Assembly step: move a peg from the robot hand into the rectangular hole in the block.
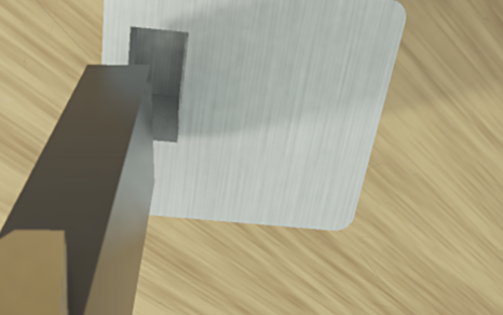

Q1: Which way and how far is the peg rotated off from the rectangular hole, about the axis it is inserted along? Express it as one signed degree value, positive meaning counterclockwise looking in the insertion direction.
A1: +6°
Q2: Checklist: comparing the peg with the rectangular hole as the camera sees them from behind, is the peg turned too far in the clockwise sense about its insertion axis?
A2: No
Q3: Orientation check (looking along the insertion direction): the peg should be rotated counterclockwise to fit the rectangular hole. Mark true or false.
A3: False
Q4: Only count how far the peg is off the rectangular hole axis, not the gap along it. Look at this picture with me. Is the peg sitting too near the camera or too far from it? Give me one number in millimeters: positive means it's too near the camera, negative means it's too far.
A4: -3.7 mm
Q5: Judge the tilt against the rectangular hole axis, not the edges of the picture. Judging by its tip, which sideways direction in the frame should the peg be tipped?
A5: Left
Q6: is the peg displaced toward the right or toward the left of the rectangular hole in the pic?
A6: toward the left
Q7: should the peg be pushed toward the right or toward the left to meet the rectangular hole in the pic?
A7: toward the right
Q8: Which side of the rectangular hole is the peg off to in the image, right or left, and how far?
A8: Left, 5.4 mm
